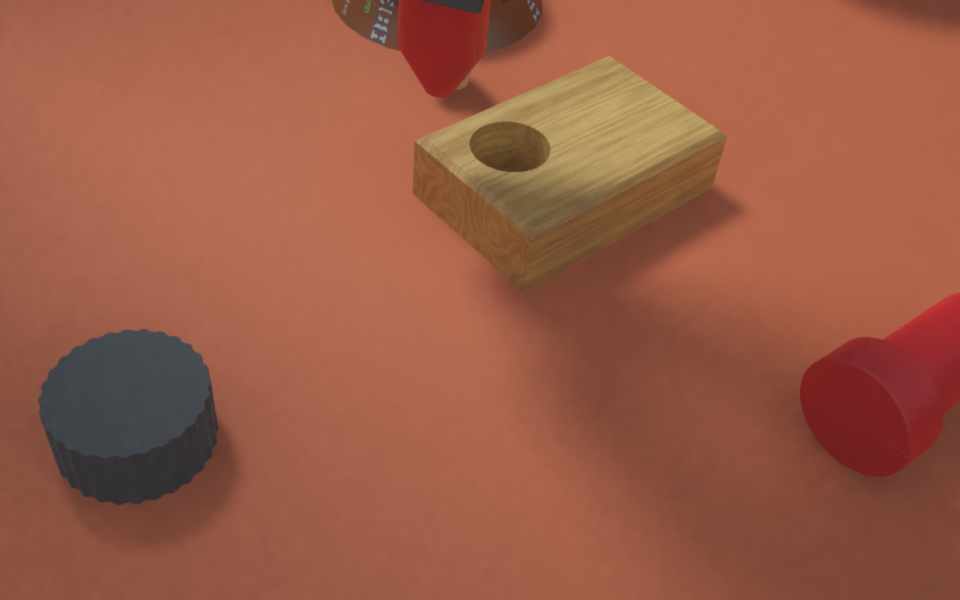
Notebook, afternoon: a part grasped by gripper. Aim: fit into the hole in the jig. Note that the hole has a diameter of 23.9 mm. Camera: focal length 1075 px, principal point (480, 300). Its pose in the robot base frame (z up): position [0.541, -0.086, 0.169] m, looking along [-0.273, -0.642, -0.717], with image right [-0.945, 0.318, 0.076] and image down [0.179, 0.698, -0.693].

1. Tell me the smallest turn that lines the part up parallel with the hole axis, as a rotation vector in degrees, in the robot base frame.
[0, 0, 0]
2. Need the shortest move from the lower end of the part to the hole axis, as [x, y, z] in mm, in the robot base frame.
[-22.6, 0.7, 0.0]
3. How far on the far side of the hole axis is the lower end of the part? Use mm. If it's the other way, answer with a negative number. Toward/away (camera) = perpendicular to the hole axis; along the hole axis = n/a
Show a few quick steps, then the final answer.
Lower end at (439, 88), hole at (510, 146)
Gap along the axis ≈ 23.0 mm
Pushed straight in, it lands at (435, 155)
Its miss has a component of 16.3 px nearer to the camera
Scale that way ≈ 2.14 px/mm
Offset = 16.3 / 2.14 = 7.6 mm
Answer: -7.6
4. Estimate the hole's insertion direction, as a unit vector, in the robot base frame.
[0.00, 0.00, -1.00]
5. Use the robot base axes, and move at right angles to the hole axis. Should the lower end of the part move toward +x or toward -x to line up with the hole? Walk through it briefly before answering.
Move to the right ≈ 21.3 mm, along [-0.93, 0.37, 0.00]
Move further from the camera ≈ 7.6 mm, along [-0.37, -0.93, 0.00]
x: 21.3 × -0.93 + 7.6 × -0.37 = -22.6 mm
Answer: -x
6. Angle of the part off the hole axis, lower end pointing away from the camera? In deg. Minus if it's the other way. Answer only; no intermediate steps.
0
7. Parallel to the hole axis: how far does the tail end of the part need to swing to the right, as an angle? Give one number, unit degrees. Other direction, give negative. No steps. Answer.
0
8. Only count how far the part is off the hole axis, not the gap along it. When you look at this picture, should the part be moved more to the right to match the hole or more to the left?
right
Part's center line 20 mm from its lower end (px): (443, 23)
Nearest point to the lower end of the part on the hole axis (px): (518, 80)
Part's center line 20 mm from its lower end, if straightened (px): (443, 24)
